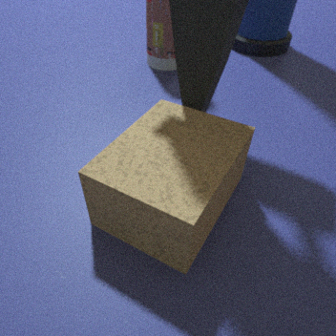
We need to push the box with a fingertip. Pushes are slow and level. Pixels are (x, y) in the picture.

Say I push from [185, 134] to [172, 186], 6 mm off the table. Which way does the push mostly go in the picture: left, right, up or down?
down

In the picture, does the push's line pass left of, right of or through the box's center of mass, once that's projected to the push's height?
Through it

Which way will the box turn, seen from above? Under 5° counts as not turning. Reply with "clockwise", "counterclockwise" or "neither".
neither
